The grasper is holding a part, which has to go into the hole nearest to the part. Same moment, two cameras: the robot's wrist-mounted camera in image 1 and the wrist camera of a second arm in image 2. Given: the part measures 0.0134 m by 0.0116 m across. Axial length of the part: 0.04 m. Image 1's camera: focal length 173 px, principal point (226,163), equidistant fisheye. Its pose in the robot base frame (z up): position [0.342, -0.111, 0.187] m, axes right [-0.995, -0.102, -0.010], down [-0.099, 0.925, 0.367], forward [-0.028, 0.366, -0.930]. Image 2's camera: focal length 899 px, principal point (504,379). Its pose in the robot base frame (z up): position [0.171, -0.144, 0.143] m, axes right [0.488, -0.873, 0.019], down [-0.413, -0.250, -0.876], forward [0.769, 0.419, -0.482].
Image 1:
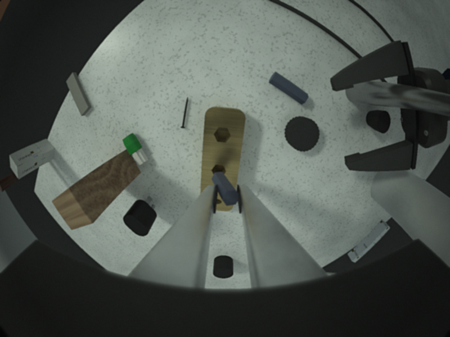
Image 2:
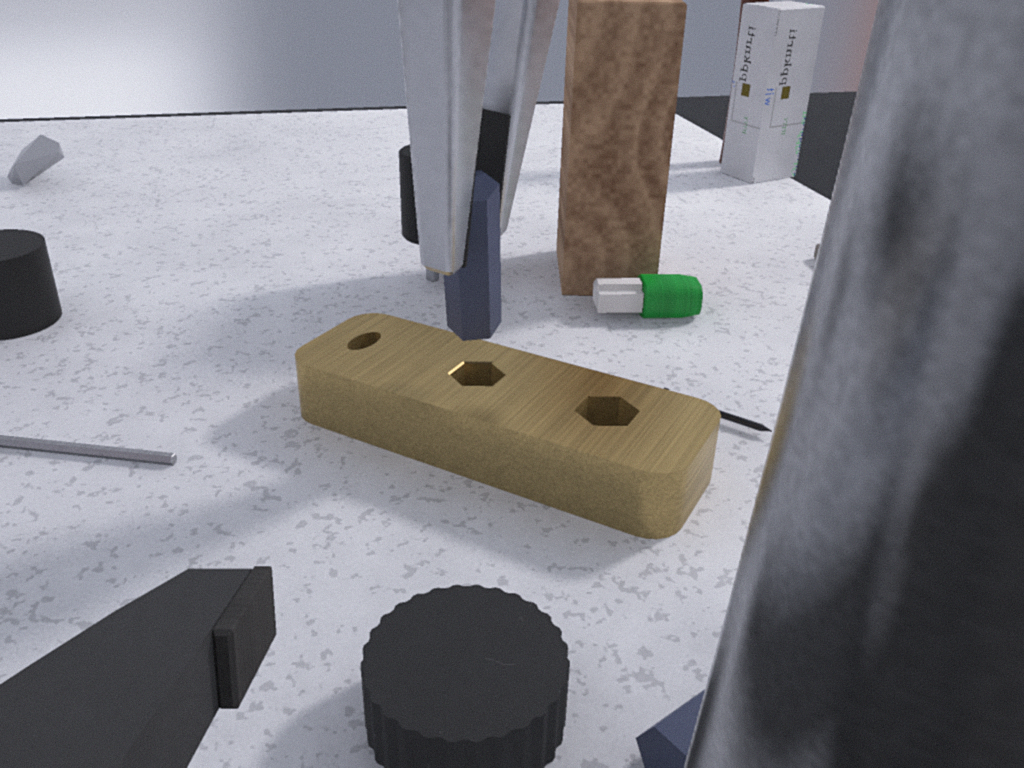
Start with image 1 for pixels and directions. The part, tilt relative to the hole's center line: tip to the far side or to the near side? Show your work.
Tip at (218,178)
30 mm back along its center line: (227,192)
If it were straight, that would be at (216,196)
The difference has a component of 4.1 px to the near side
At about 1.14 px/mm, that's 4.1 / 1.14 = 3.6 mm
Its tail end leans asin(3.6 / 30) = 7° that way, so its tip points to the far side
Final answer: Far side

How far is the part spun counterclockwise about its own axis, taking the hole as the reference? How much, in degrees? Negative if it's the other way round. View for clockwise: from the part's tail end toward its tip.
6

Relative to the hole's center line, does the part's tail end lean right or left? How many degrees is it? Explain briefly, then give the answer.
Tip at (218,178)
30 mm back along its center line: (227,192)
If it were straight, that would be at (216,196)
The difference has a component of 10.4 px right
At about 1.35 px/mm, that's 10.4 / 1.35 = 7.7 mm
Its tail end leans asin(7.7 / 30) = 15° that way, so its tip points left
Final answer: 15 degrees right
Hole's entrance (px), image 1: (218,171)
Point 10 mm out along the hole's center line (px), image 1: (218,175)
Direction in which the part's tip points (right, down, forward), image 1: [-0.26, -0.27, 0.93]
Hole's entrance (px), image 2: (477,373)
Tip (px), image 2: (474,323)
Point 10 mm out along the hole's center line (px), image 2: (477,338)
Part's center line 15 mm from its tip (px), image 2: (472,275)
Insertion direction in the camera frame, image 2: [-0.02, 0.88, 0.48]
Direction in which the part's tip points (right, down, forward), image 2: [0.01, 0.70, 0.71]
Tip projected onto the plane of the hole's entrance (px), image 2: (474,373)
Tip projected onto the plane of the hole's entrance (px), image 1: (219,171)

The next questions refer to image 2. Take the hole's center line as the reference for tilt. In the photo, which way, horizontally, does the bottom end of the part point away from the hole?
Right
